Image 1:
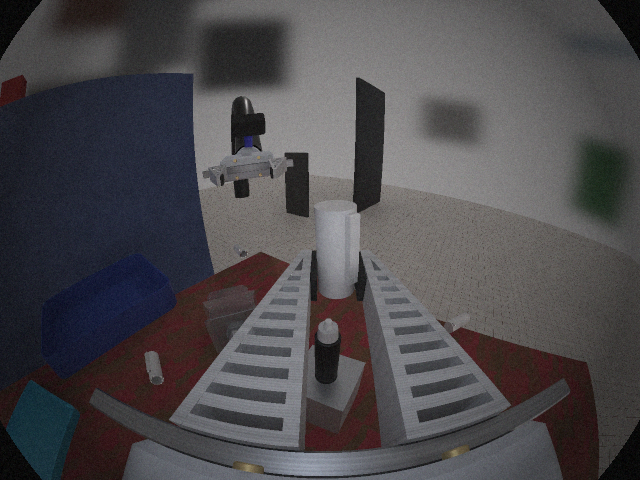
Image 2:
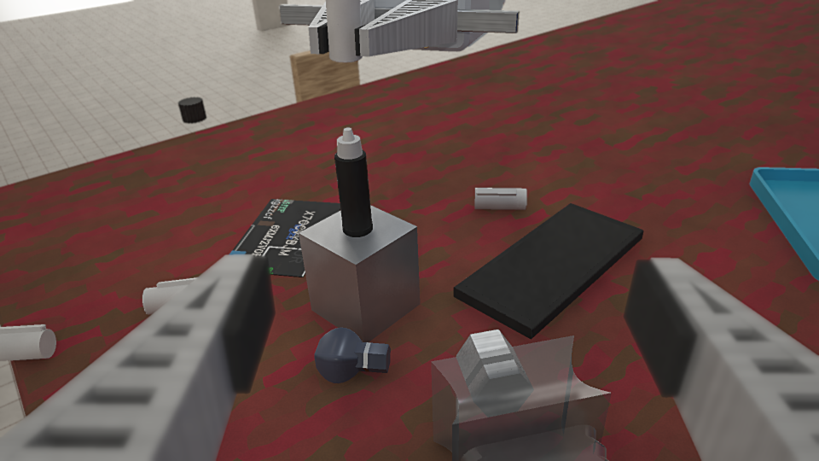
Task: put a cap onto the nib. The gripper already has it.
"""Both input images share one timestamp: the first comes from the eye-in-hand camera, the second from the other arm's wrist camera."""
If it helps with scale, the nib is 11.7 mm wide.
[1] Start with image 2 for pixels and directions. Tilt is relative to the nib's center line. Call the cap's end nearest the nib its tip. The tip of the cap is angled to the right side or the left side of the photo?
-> It is angled to the left side.
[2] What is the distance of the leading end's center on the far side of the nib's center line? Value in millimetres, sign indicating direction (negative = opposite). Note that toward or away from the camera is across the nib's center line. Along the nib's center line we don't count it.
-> 11
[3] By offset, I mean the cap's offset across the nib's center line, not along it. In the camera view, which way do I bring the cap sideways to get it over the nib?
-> To the left
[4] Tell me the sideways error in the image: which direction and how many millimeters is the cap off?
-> Right, 3 mm
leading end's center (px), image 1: (336, 288)
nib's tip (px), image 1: (328, 320)
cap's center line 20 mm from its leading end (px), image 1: (336, 243)
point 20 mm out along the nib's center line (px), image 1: (329, 290)
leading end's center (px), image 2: (346, 57)
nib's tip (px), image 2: (347, 129)
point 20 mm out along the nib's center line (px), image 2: (343, 86)
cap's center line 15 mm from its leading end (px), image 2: (344, 22)
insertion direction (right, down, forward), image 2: [0.04, 0.84, 0.54]
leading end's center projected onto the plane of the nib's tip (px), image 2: (352, 119)
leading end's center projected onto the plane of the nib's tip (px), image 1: (333, 336)
